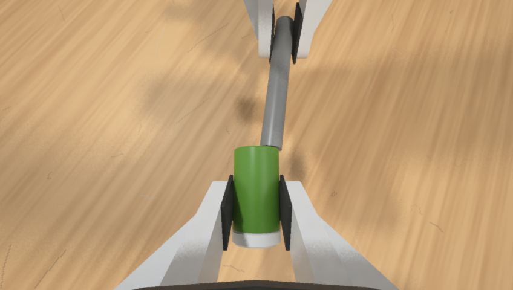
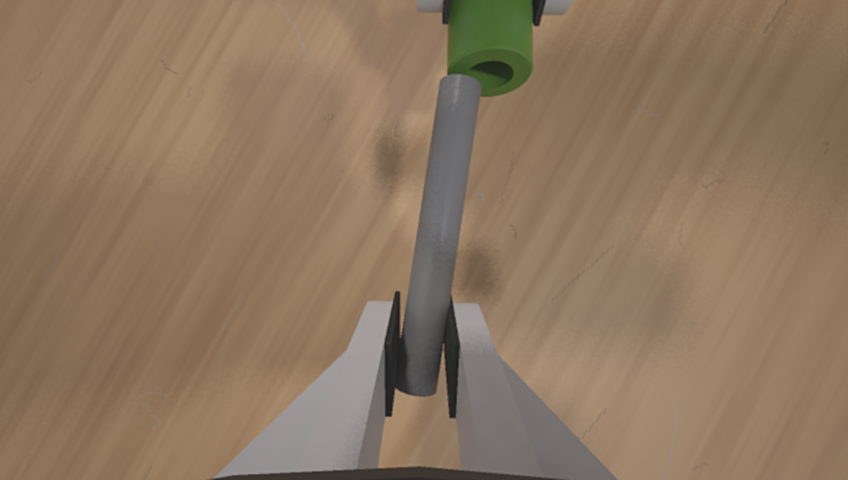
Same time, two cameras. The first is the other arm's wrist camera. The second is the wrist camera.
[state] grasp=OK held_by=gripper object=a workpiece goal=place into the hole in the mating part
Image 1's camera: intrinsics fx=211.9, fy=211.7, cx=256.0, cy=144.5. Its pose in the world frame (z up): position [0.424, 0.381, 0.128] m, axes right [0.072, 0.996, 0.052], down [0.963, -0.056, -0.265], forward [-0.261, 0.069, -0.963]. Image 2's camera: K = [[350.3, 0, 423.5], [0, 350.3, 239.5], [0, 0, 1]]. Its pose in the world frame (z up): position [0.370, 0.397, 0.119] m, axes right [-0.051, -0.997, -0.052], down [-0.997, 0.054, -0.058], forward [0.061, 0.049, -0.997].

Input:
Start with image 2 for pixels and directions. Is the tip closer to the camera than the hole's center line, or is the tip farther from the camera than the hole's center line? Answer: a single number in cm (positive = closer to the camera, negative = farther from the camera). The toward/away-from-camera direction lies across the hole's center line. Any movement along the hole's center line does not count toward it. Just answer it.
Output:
-0.13

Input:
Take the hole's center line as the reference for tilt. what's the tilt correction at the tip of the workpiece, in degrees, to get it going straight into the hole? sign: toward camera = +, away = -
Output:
-4.4°

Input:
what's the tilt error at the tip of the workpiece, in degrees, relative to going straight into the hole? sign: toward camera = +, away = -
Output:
+4.4°
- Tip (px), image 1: [270, 148]
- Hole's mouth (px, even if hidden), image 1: [256, 149]
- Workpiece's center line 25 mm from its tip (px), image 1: [277, 90]
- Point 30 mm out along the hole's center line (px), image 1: [256, 74]
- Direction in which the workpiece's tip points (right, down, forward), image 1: [-0.13, 0.95, -0.29]
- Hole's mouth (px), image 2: [489, 75]
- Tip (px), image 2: [460, 85]
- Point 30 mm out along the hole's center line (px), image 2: [489, 228]
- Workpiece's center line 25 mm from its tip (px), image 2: [441, 209]
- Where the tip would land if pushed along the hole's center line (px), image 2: [460, 81]
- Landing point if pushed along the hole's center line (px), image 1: [270, 150]

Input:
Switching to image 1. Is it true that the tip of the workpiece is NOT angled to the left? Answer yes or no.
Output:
no

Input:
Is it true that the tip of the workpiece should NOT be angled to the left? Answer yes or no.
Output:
yes

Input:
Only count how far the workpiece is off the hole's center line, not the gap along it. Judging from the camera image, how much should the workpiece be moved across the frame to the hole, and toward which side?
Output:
5.3 mm toward the left
